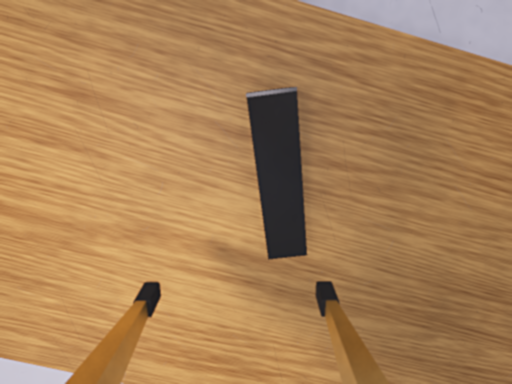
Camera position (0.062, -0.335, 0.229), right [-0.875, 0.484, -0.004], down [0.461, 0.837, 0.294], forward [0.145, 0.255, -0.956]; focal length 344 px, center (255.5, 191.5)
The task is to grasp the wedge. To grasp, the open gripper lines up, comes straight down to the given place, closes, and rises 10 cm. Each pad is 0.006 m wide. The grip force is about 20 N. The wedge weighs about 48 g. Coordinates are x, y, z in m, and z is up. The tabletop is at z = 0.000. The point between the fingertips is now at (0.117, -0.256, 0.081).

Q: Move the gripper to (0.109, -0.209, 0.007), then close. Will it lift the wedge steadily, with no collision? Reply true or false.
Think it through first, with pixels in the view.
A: Open fingertips: (232, 276) and (336, 276)
Their height above the table: 0.007 m
Way in: clear.
Between the pads: nothing. They close 0.027 m to the side of it.
Answer: false
